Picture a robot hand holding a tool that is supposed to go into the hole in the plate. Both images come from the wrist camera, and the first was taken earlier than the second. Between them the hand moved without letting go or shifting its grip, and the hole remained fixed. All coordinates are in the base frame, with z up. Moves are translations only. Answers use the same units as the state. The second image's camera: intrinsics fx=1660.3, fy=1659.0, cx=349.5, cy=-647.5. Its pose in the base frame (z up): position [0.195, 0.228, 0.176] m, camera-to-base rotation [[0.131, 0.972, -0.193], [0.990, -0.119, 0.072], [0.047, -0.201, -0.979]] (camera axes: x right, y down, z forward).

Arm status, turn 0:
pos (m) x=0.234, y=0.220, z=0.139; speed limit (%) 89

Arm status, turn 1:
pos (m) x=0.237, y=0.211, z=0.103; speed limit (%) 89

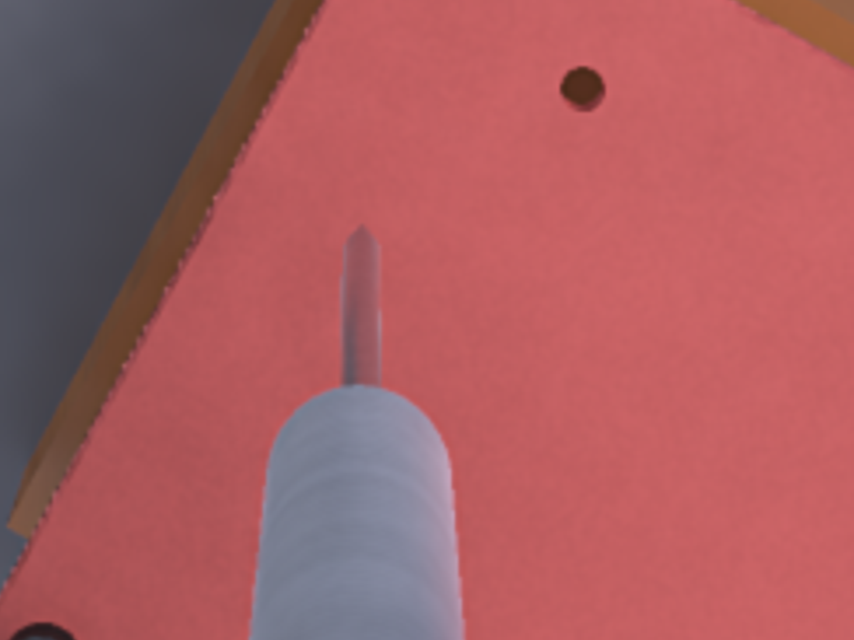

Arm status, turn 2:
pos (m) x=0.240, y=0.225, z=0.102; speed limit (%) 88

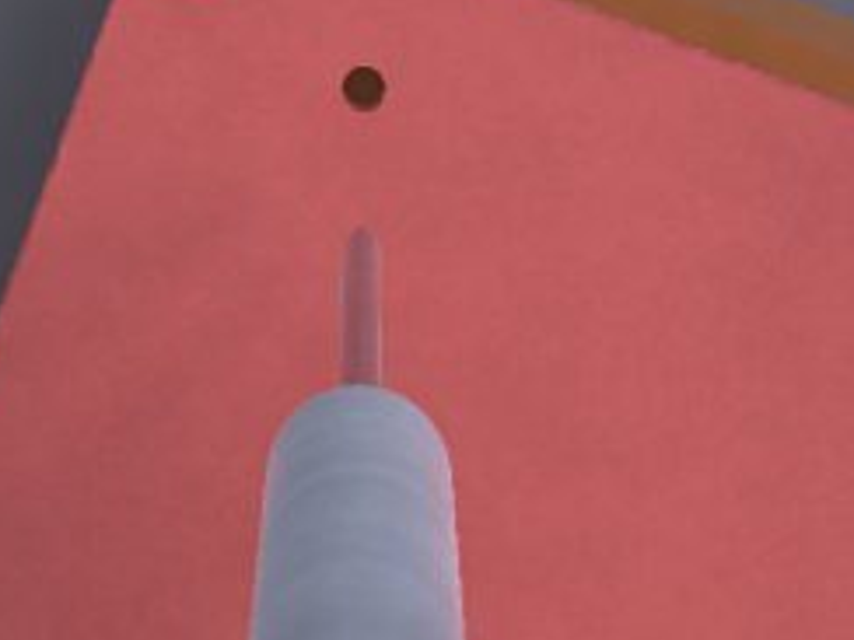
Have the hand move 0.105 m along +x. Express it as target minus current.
x=0.105, y=0.000, z=0.000
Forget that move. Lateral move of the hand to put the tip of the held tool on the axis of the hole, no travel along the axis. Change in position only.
x=-0.006, y=0.001, z=0.001
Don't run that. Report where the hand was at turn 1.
x=0.237, y=0.211, z=0.103
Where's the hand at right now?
x=0.240, y=0.225, z=0.102
